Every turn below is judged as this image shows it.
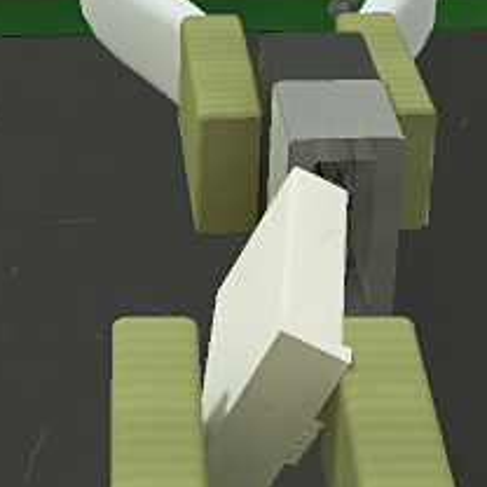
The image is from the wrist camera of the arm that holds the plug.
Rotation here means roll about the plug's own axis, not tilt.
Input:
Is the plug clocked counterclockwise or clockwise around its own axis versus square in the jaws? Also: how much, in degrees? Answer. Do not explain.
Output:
24° clockwise

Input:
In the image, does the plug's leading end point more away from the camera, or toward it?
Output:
Away
